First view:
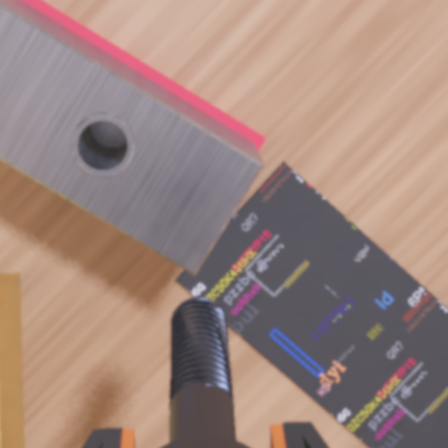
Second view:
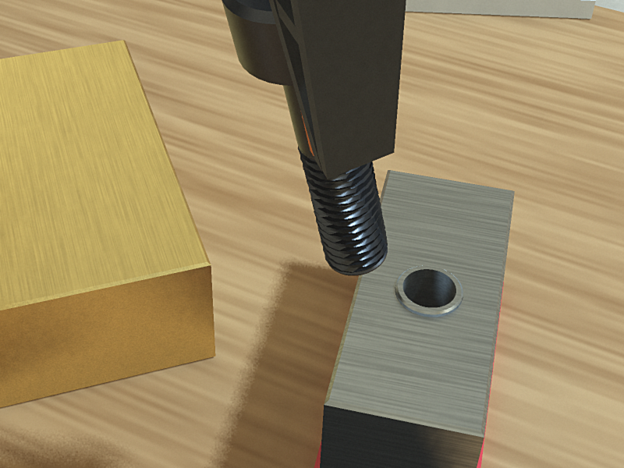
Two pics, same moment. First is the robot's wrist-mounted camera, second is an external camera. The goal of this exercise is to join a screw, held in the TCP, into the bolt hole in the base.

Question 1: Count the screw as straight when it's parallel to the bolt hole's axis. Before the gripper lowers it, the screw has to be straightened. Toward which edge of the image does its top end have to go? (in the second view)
Right
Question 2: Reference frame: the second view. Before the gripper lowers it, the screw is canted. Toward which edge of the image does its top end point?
Left
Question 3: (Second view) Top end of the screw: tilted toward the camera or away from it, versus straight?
Toward
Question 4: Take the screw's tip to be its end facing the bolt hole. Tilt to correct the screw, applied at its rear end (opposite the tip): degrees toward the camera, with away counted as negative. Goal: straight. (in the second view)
-6°
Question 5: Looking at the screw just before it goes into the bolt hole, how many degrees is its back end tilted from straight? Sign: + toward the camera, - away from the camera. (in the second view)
+6°
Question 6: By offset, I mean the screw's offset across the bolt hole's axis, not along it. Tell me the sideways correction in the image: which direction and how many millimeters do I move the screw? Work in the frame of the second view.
Right, 13.1 mm
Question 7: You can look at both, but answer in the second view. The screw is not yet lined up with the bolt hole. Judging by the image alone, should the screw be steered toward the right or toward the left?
Toward the right
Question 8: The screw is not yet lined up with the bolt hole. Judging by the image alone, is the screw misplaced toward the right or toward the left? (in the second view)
Toward the left
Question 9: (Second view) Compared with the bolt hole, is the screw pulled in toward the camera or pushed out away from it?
Pulled in
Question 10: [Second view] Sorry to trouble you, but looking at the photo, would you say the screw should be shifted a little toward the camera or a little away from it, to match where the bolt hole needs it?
away
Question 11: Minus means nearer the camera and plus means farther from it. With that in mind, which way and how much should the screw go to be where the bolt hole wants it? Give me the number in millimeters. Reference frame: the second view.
+28.8 mm
